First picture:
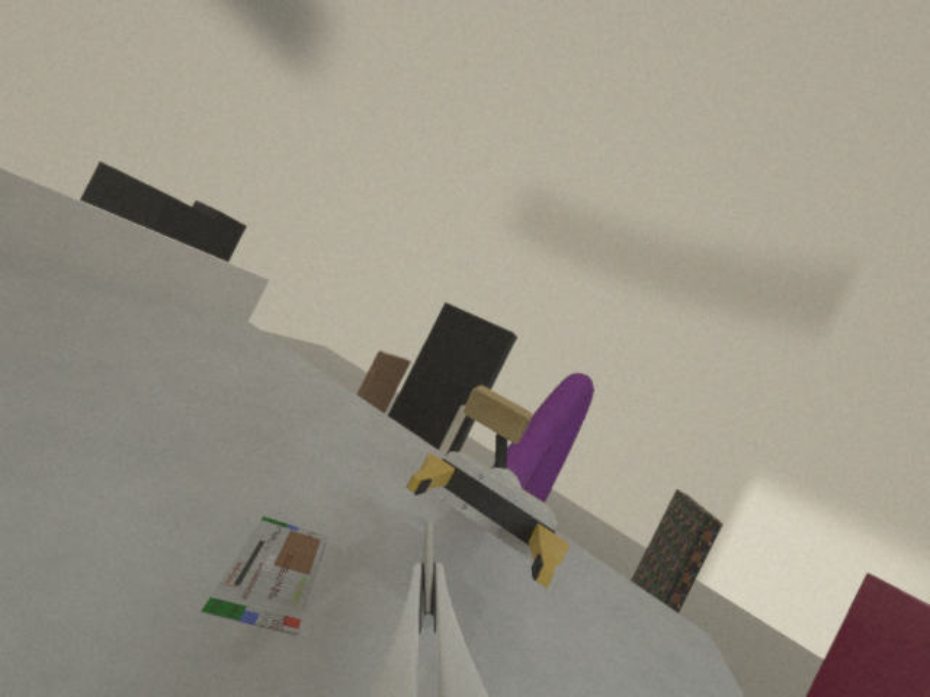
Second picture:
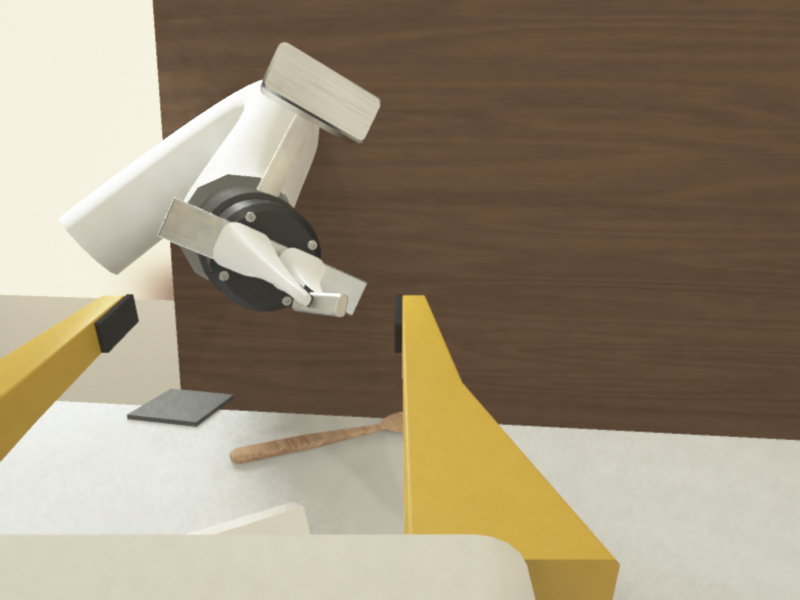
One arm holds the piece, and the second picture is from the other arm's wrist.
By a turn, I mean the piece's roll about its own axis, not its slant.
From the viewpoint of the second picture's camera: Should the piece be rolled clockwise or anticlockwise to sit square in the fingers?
Clockwise
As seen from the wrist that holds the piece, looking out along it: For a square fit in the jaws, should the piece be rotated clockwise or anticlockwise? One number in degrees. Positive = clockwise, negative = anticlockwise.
-9
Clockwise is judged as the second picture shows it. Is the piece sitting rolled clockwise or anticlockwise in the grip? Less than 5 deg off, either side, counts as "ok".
Anticlockwise
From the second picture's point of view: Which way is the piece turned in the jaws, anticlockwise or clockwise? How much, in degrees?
Anticlockwise, 9 deg
